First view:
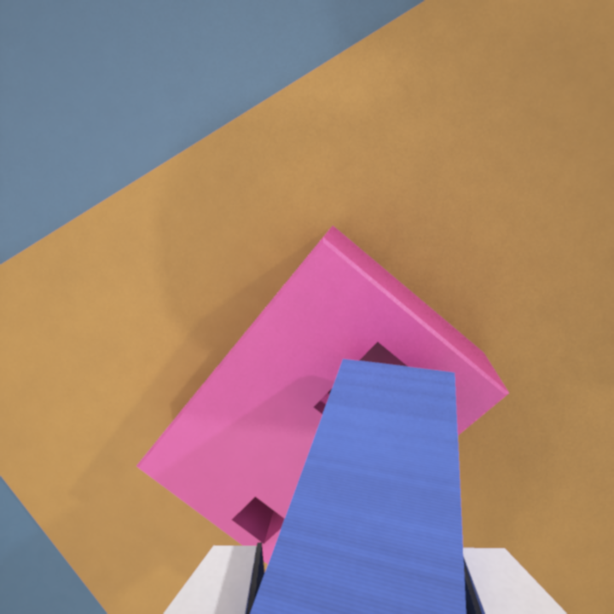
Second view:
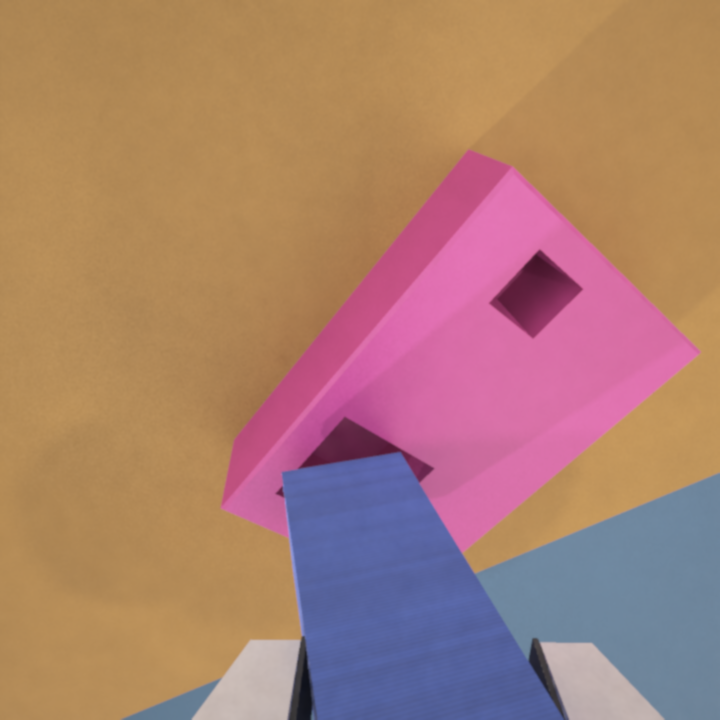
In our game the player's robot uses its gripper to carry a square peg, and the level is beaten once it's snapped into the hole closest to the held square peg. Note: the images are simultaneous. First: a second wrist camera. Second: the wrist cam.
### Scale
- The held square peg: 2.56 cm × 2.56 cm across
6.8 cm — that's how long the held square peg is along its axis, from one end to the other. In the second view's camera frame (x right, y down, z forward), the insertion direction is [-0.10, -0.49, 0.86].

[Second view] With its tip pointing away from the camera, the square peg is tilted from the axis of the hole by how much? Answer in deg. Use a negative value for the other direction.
10
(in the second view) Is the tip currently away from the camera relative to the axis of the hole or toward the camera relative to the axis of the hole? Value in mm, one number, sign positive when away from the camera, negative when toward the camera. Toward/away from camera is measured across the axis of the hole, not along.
3.3
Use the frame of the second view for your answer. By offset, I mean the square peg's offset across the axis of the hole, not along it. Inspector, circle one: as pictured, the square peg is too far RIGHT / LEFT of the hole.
Left
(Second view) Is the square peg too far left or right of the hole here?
left
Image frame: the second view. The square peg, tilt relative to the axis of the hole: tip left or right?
Left
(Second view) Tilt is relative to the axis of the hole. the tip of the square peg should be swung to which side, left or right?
right
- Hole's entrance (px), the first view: [381, 406]
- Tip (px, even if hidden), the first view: [394, 404]
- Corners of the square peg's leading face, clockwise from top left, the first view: [348, 360], [448, 372], [438, 446], [348, 431]
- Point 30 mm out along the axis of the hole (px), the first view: [385, 487]
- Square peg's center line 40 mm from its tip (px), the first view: [371, 561]
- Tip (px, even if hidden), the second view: [344, 508]
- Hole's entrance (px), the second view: [355, 481]
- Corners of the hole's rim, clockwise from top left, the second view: [344, 416], [434, 468], [364, 535], [275, 493]
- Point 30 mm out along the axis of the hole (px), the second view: [371, 603]
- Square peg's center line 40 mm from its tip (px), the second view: [399, 674]
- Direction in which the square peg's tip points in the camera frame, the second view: [-0.23, -0.32, 0.92]
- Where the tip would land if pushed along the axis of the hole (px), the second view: [343, 493]
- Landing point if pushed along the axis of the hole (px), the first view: [393, 395]
